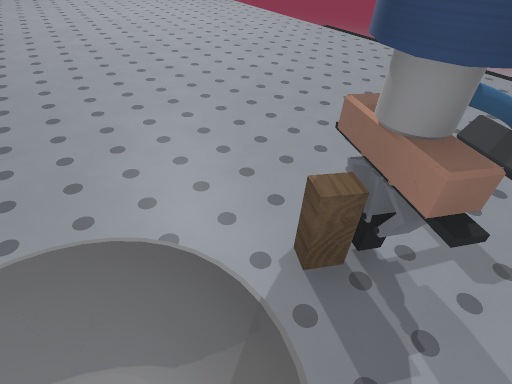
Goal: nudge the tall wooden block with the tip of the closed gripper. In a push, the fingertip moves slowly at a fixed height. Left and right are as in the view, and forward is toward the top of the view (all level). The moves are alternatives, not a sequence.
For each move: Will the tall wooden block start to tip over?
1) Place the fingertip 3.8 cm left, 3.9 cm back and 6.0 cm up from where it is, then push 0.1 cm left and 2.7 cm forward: Yes
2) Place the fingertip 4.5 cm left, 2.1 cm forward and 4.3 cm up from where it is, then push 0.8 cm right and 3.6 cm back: Yes
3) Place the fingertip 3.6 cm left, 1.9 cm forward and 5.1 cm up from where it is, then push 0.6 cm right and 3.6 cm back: Yes
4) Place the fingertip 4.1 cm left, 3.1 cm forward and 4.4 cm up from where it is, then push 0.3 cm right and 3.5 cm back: Yes
